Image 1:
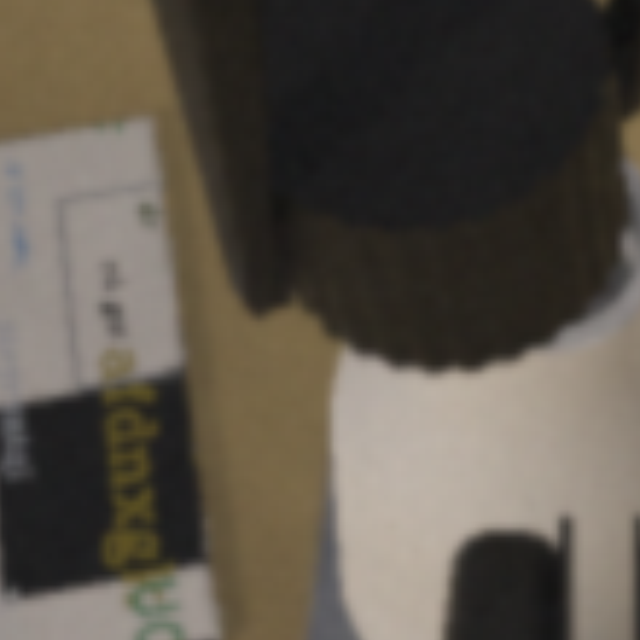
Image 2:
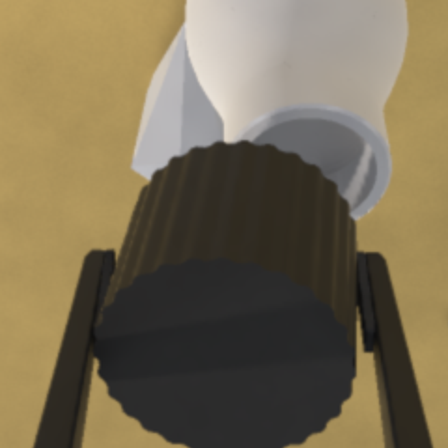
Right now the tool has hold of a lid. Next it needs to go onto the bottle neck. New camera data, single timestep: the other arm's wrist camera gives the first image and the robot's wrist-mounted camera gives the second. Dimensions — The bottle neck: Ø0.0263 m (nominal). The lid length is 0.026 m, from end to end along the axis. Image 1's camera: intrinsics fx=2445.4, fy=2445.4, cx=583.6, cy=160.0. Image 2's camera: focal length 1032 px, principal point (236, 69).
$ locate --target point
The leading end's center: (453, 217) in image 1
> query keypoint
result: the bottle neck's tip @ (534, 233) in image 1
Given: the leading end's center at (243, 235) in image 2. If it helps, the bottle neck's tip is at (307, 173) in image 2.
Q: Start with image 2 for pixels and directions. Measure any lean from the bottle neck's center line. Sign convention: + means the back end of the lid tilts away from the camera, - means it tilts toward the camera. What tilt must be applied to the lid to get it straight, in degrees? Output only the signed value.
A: +6
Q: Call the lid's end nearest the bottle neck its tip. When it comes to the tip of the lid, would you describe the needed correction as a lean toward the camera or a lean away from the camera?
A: Toward
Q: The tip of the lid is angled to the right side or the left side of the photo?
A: It is angled to the right side.
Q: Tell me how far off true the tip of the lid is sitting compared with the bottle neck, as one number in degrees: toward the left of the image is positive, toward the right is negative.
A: -5°
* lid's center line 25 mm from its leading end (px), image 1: (417, 67)
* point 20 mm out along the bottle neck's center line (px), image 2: (314, 266)
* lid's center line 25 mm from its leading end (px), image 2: (223, 359)
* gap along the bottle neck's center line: 13.6 mm
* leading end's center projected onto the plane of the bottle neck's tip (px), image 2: (243, 175)
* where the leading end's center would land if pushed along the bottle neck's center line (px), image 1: (451, 283)
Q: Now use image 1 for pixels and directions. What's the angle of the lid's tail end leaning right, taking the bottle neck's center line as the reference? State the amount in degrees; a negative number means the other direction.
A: -8
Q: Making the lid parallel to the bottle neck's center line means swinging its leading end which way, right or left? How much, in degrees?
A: left, 8 deg
